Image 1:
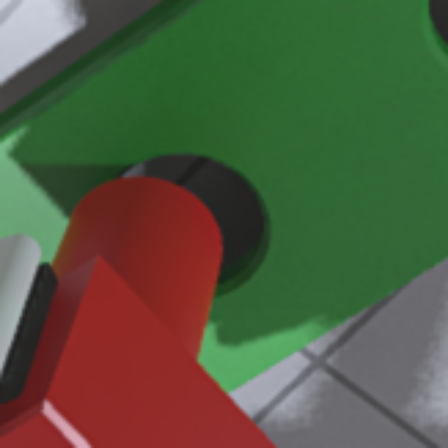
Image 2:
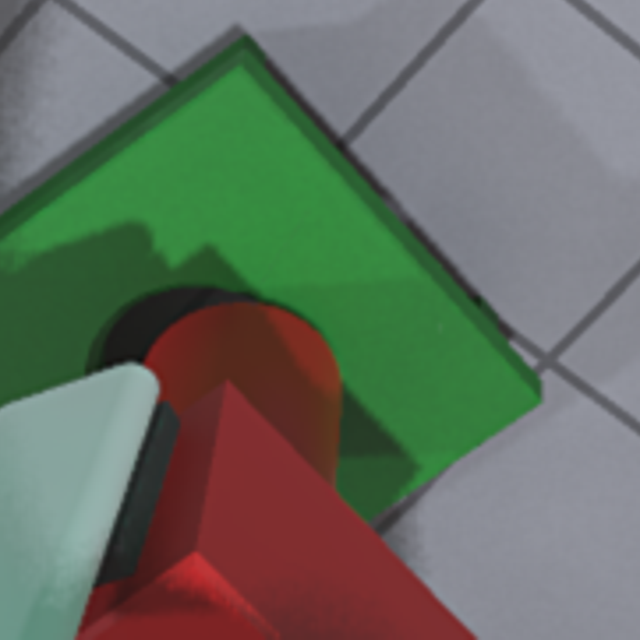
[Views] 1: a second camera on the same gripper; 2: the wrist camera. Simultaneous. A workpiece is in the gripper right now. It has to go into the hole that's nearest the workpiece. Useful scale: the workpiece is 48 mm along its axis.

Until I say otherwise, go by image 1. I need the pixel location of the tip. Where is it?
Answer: (144, 243)
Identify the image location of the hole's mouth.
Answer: (183, 228)
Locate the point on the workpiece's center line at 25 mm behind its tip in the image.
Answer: (93, 403)
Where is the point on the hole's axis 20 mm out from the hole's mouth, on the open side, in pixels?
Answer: (156, 345)
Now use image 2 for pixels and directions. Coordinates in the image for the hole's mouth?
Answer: (198, 382)
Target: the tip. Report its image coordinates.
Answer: (241, 391)
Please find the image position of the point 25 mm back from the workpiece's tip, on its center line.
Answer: (208, 586)
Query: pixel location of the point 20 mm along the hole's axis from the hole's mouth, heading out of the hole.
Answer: (159, 531)
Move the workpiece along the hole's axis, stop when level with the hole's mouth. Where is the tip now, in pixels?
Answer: (244, 376)
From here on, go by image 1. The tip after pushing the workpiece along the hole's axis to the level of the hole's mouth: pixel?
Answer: (147, 231)
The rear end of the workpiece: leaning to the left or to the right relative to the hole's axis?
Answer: left
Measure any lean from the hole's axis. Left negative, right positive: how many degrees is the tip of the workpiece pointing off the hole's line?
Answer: 2°
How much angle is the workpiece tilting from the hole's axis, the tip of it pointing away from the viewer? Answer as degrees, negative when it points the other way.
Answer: -1
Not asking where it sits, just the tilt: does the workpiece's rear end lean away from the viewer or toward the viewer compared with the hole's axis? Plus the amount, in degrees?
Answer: away, 1°
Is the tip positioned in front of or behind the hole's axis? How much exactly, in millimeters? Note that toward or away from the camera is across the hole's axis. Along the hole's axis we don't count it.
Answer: behind, 1.5 mm
